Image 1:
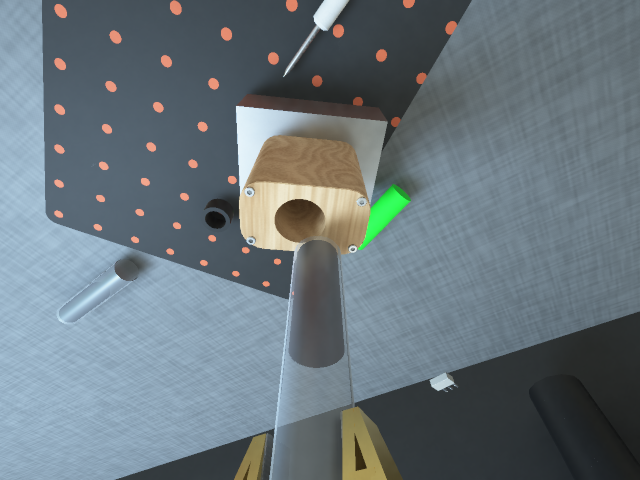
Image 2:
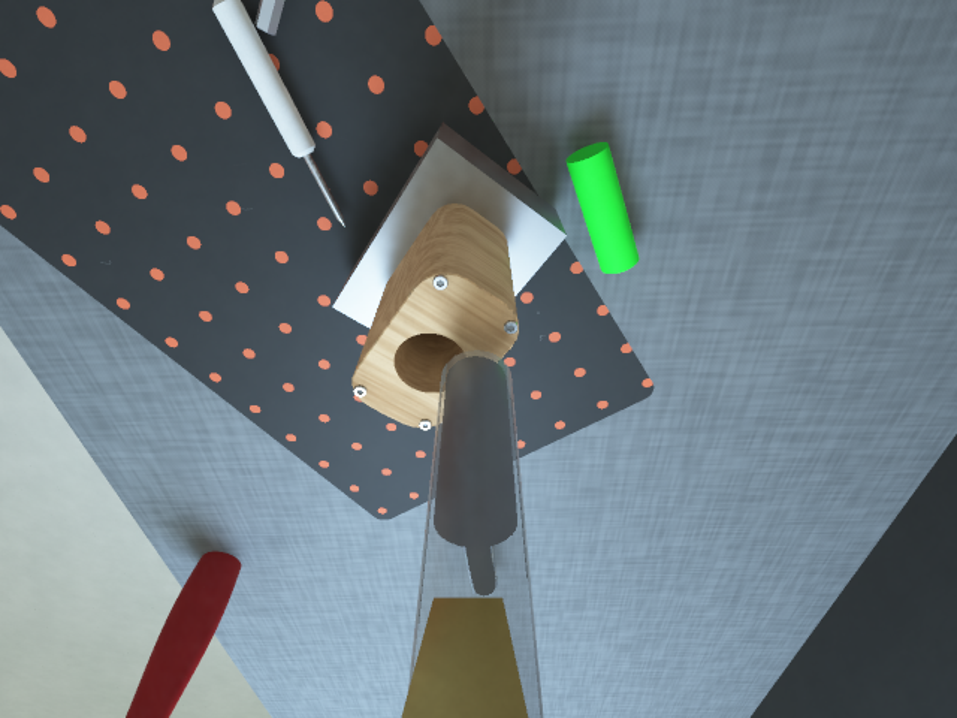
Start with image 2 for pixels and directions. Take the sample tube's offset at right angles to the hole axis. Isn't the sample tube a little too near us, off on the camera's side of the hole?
Yes

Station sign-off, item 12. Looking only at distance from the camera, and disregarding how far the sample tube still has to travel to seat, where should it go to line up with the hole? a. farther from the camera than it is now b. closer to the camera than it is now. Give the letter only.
a

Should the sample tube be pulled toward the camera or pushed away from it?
pushed

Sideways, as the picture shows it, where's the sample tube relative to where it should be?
Too far right

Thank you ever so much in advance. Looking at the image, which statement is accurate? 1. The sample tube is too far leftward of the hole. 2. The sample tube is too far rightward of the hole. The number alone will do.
2
